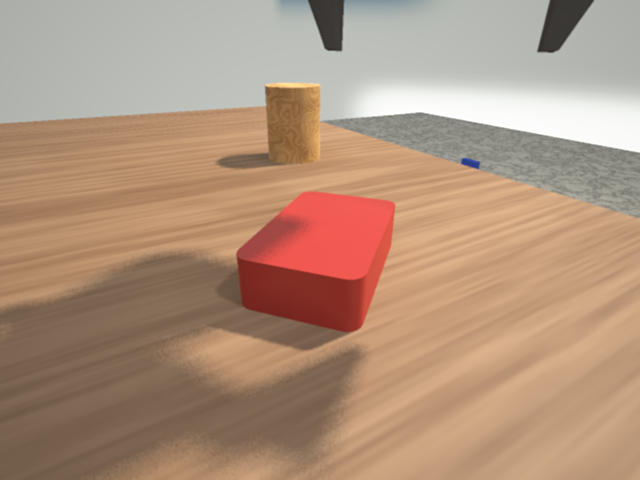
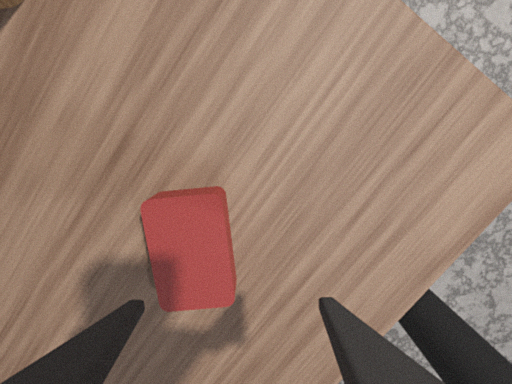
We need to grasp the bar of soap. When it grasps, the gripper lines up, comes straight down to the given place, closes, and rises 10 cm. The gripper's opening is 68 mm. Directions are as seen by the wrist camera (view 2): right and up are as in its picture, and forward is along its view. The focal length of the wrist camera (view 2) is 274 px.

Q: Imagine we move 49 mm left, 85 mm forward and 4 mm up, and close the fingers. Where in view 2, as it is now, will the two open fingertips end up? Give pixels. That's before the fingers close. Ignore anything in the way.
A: (123, 250) and (220, 248)

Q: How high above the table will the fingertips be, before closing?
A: 9 mm

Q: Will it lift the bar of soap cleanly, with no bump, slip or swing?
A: No.
